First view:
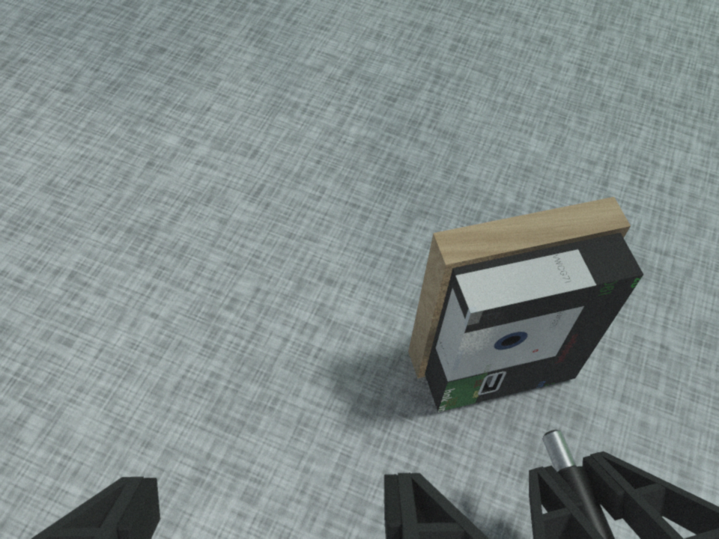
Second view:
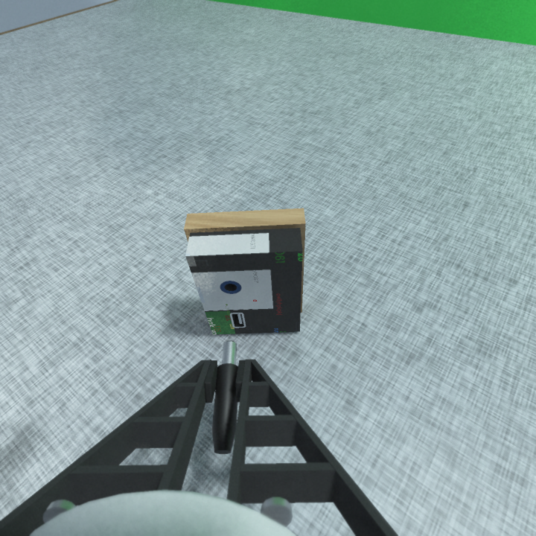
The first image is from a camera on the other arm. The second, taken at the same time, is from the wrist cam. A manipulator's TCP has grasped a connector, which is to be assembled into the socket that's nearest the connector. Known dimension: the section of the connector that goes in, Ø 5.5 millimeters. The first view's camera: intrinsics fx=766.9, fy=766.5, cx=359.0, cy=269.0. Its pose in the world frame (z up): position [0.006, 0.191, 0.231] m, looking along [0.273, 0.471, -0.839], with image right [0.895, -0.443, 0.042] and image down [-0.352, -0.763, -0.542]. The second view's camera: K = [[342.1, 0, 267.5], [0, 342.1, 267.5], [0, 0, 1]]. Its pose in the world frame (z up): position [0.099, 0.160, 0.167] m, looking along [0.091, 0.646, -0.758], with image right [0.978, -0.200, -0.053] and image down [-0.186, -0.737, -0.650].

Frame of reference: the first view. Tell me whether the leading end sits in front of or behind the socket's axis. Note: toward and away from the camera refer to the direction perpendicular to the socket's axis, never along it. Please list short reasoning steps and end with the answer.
The first view: leading end at (550, 432), socket at (510, 340)
The second view: leading end at (230, 342), socket at (230, 287)
Let g be the gap along the axis, d the offset away from the first view's camera, and s the offset to the right in the first view
s ≈ 0.3 mm
In the first view it looks 25.8 mm out along the axis: 0.93 g + 0.38 d = 25.8
In the second view it looks 1.5 mm across the axis (right is positive): 0.53 d + 0.85 s = 1.5
Solving: g = 26.8 mm, d = 2.3 mm
Answer: Behind
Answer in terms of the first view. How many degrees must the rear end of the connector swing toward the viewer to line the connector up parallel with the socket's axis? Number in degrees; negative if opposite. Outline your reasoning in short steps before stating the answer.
If it were straight, the connector would be seen about 75° from end-on
It's seen about 75° from end-on
Its rear end leans 75 - 75 = 0°
Answer: 0
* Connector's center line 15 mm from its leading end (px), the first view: (574, 487)
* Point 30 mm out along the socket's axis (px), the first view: (553, 442)
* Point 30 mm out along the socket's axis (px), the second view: (226, 347)
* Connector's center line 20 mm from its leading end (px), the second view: (226, 391)
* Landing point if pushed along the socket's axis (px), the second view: (233, 290)
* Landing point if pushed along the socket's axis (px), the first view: (513, 343)
